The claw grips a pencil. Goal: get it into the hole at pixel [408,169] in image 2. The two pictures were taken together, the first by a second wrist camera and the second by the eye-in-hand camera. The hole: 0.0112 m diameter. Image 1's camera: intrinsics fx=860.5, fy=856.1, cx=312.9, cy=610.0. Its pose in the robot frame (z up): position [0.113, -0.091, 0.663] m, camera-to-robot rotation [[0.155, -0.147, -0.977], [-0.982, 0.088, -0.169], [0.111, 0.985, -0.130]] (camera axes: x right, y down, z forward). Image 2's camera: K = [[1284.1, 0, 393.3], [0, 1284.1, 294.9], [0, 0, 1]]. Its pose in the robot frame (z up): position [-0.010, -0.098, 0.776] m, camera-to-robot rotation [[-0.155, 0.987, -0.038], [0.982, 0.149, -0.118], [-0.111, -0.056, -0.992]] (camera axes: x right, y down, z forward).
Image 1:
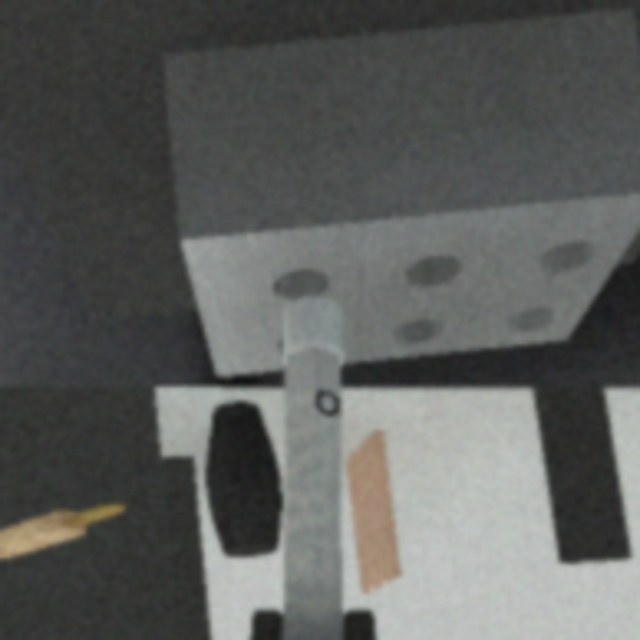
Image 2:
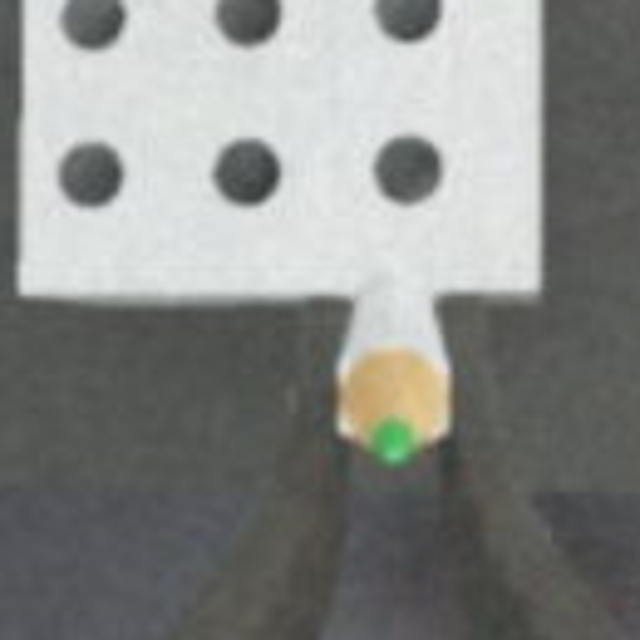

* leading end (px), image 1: (313, 310)
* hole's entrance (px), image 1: (301, 285)
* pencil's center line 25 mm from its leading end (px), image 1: (313, 448)
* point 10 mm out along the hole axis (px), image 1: (307, 334)
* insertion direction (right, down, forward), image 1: [-0.11, -0.99, 0.13]
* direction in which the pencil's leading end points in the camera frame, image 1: [0.00, -0.96, 0.28]
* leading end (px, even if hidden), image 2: (393, 297)
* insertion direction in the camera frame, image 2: [0.11, 0.06, 0.99]
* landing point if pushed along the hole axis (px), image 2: (405, 303)
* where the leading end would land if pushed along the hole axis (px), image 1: (302, 222)

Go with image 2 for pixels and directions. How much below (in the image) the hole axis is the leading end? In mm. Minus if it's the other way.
20.6

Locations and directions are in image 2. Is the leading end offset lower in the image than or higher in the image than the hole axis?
lower

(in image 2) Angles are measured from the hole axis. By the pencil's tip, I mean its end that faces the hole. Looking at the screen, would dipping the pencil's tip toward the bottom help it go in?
Yes

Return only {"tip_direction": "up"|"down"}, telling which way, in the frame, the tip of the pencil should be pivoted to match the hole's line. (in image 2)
{"tip_direction": "down"}

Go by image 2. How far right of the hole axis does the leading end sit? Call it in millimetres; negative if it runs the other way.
-0.5

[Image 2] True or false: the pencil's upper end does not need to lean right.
true

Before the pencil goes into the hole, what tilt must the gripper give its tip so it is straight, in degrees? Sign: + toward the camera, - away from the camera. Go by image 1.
+9.2°
